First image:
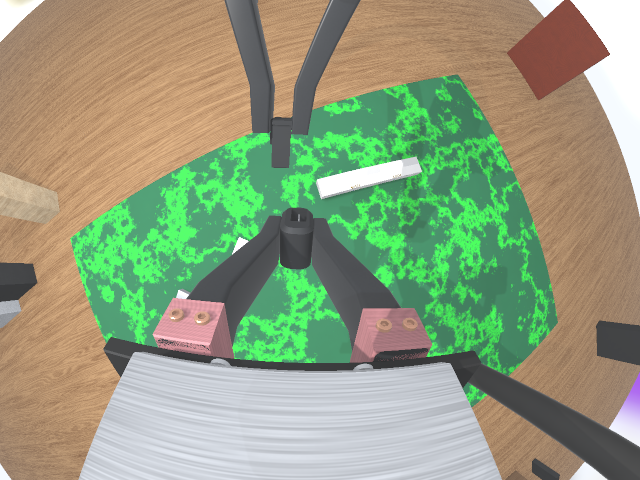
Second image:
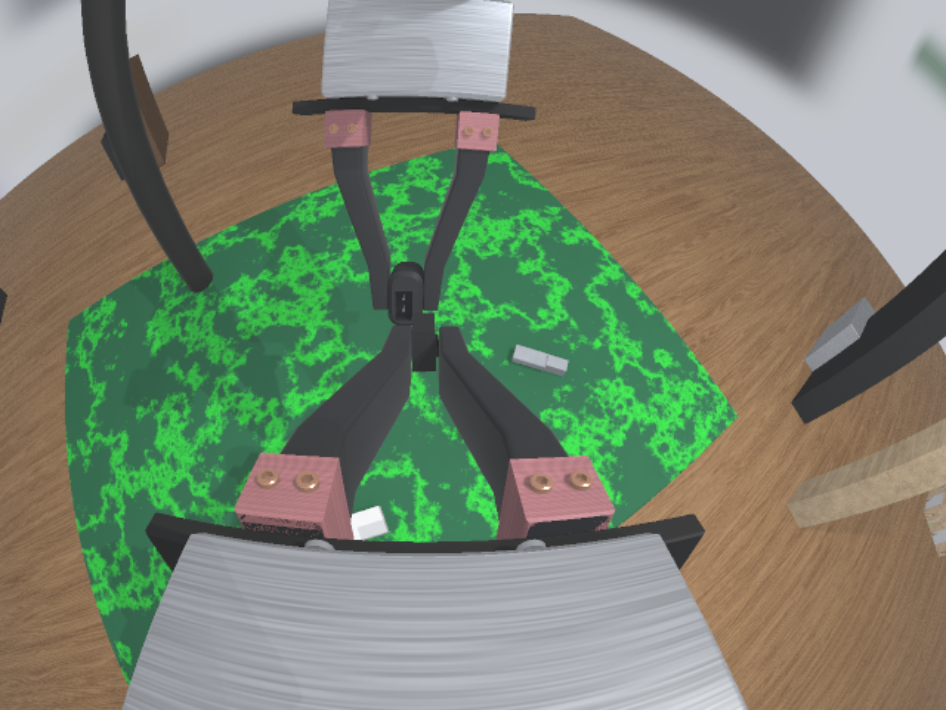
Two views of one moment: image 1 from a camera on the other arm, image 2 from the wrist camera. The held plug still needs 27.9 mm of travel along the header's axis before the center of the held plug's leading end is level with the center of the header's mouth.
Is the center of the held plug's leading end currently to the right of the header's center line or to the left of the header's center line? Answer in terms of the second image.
Right
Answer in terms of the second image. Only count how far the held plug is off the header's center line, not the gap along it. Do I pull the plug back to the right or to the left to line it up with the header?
left
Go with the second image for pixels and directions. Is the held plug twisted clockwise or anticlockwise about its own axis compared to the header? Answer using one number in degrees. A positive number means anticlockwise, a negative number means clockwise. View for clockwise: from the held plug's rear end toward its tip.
+2
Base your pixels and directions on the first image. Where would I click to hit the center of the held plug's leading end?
[280, 163]
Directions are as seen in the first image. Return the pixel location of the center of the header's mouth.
[299, 214]
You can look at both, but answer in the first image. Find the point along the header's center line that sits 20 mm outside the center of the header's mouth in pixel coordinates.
[301, 180]
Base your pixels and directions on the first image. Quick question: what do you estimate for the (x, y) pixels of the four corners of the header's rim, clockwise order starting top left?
[291, 208], [307, 209], [307, 221], [290, 220]
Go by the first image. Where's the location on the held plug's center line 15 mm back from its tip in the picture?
[282, 134]
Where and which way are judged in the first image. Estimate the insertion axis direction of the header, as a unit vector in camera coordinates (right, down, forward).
[-0.09, 0.85, 0.52]
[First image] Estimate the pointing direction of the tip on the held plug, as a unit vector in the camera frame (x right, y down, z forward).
[-0.09, 0.85, 0.52]
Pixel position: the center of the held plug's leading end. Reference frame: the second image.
[424, 329]
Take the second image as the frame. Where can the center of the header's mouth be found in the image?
[403, 306]
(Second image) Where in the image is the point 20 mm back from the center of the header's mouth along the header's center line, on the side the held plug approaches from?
[400, 320]
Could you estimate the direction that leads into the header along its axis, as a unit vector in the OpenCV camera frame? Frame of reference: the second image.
[-0.10, -0.43, 0.90]
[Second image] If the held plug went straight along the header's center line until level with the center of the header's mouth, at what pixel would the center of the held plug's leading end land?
[425, 307]
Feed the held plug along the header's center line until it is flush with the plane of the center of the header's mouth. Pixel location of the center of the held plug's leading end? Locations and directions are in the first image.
[279, 213]
